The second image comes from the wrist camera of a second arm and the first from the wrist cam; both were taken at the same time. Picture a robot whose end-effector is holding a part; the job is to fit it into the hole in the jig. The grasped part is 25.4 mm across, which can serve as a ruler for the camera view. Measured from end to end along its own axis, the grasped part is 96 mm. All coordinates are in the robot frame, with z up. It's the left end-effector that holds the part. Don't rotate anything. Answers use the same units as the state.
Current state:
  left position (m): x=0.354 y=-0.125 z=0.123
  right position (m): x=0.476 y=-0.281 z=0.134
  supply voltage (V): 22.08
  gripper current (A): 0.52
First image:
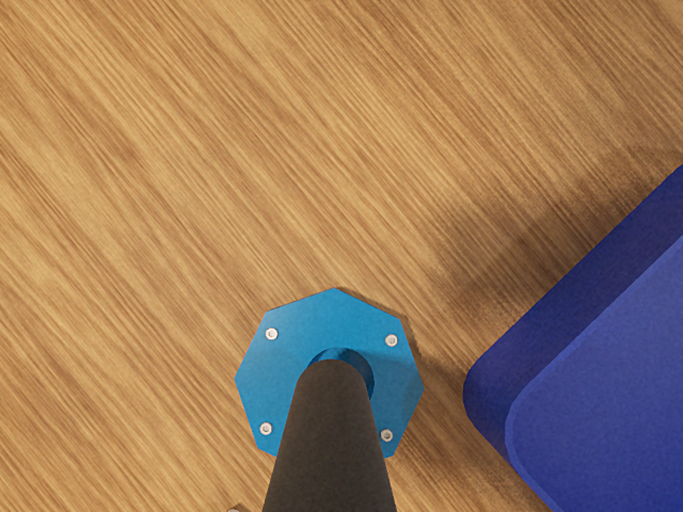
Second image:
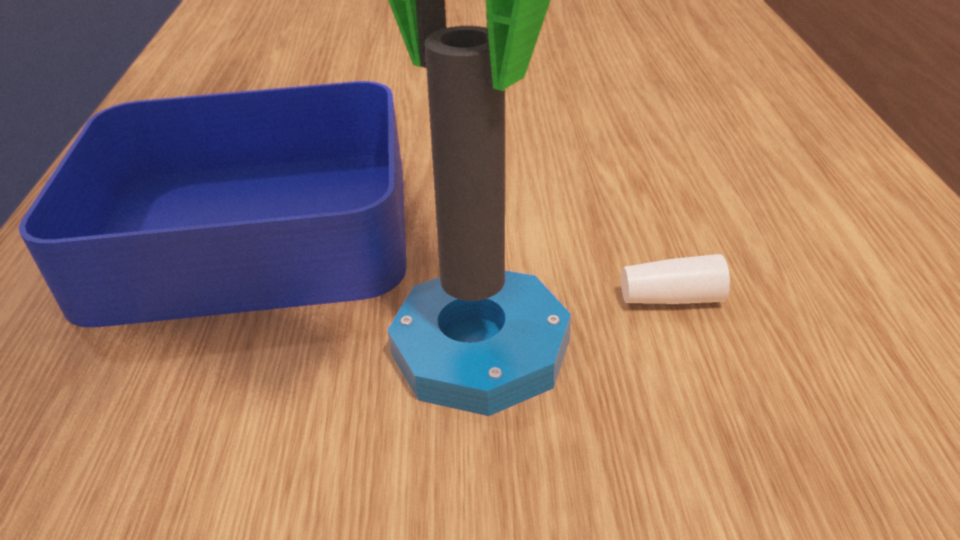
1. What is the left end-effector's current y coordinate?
-0.125
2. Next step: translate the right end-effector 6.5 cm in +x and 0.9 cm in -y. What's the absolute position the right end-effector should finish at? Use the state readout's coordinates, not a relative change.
x=0.541 y=-0.290 z=0.134
